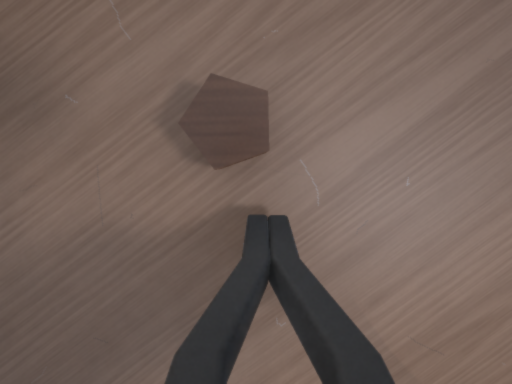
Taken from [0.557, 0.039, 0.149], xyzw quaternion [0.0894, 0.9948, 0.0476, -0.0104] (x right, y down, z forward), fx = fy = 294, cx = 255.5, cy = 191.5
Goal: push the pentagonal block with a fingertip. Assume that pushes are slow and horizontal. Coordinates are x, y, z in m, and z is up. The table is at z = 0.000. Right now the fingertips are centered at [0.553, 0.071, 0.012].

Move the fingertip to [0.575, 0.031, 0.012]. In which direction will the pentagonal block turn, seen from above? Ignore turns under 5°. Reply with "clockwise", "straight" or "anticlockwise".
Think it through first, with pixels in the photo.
The push goes from [266, 228] to [205, 152].
In the photo, it goes mostly up.
The center of mass is at [230, 126].
The push's line passes left of the center of mass.
Pushing up, left of the center of mass, turns it clockwise.
Answer: clockwise
